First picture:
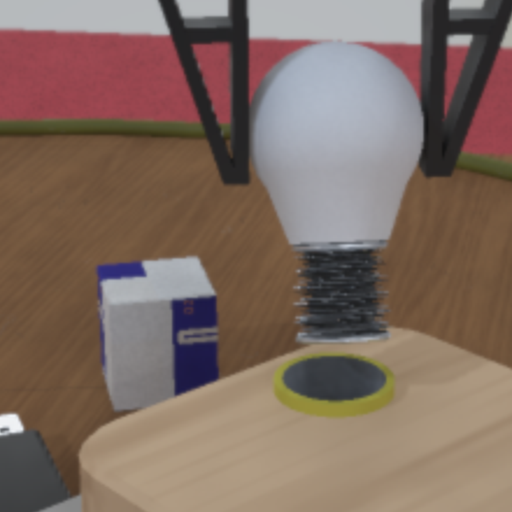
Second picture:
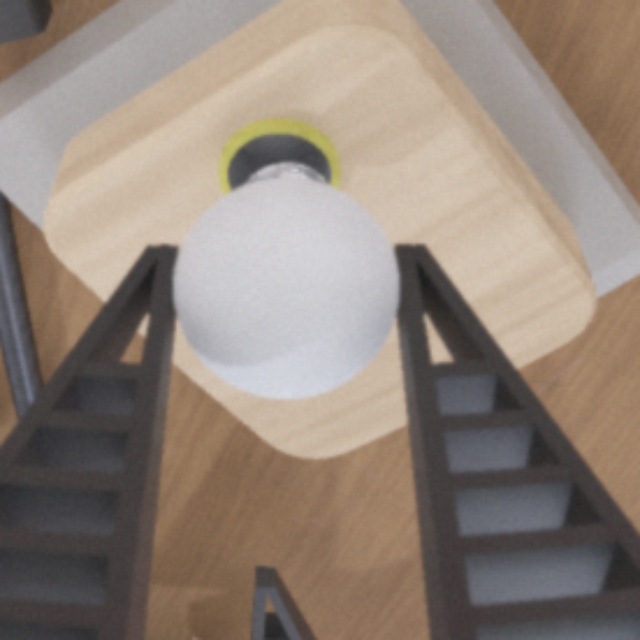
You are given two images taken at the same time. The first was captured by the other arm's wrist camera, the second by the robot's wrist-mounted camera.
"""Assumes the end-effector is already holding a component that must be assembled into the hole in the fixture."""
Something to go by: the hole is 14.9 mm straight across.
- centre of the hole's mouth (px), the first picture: (334, 377)
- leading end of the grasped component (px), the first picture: (343, 340)
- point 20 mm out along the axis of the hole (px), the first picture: (335, 247)
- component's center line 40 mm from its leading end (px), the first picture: (331, 57)
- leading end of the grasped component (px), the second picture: (287, 208)
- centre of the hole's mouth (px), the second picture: (279, 176)
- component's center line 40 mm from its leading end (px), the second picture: (286, 325)
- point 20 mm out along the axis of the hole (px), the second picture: (278, 267)
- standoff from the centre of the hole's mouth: 6.2 mm
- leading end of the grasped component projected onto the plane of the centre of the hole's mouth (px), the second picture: (287, 182)
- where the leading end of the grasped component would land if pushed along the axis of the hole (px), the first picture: (342, 380)
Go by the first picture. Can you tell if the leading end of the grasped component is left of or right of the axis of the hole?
right
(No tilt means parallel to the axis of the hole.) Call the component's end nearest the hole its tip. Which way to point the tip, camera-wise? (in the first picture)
Away from the camera.
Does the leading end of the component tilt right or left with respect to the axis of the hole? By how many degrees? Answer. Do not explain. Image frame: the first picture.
right, 3°
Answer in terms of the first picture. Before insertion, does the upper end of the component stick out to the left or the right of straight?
left
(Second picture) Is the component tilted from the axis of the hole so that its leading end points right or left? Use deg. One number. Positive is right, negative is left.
0
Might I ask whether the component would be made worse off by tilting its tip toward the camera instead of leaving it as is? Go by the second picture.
No
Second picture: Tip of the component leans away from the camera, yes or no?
Yes
